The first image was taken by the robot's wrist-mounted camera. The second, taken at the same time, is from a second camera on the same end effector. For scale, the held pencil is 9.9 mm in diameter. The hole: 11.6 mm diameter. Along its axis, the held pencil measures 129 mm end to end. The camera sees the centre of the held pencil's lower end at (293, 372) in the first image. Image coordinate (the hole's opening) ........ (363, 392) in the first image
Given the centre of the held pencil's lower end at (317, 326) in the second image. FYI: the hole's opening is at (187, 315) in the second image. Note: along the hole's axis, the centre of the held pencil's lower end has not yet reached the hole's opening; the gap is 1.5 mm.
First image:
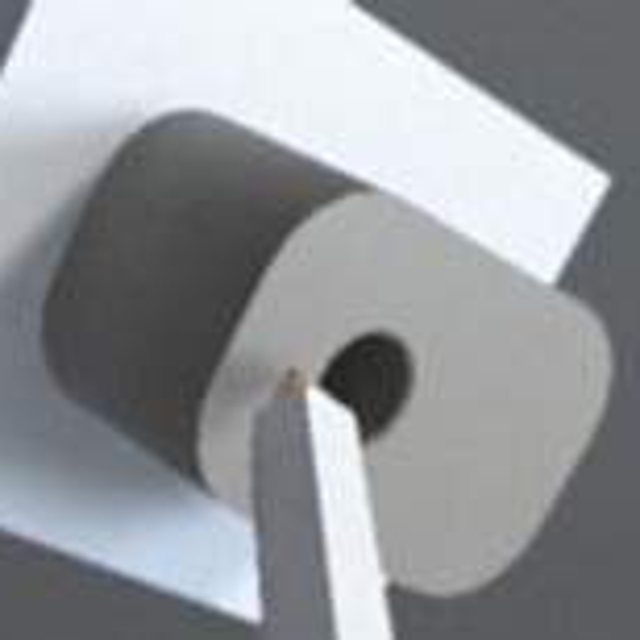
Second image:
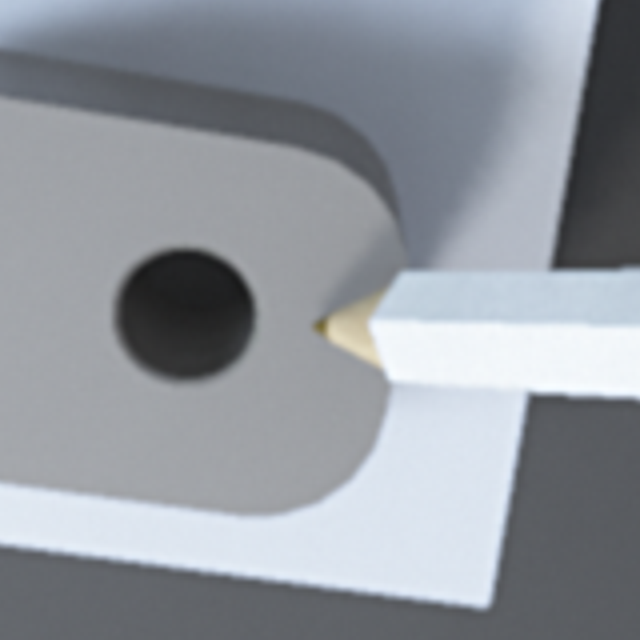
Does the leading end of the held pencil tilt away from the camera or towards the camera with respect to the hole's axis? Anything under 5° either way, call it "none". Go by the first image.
away

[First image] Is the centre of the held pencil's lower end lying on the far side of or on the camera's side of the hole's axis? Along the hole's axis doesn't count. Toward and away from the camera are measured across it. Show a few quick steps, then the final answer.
The first image: leading end at (293, 372), hole at (363, 392)
The second image: leading end at (317, 326), hole at (187, 315)
Let g be the gap along the axis, d the offset away from the first image's camera, and s the offset downward in the first image
s ≈ 1.6 mm
In the first image it looks -6.8 mm out along the axis: 0.69 g + 0.73 d = -6.8
In the second image it looks 10.7 mm across the axis (right is positive): -1.0 d - 0.05 s = 10.7
Solving: g = 1.5 mm, d = -10.8 mm
So: camera's side

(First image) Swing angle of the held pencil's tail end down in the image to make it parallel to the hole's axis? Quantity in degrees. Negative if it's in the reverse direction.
-16
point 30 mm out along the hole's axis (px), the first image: (564, 509)
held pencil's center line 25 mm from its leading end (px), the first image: (305, 478)
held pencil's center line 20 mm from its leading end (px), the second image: (446, 330)
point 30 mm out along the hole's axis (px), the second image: (165, 401)
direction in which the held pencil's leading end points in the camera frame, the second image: [-0.66, -0.05, 0.75]
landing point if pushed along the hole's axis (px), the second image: (317, 322)
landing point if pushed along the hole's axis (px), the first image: (284, 366)
